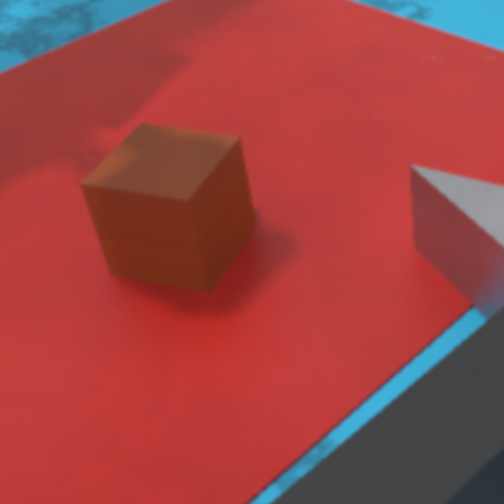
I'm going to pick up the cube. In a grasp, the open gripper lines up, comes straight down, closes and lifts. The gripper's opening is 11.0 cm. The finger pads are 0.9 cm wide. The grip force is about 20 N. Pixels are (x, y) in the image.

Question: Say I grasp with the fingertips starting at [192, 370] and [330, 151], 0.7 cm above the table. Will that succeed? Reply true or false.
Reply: false
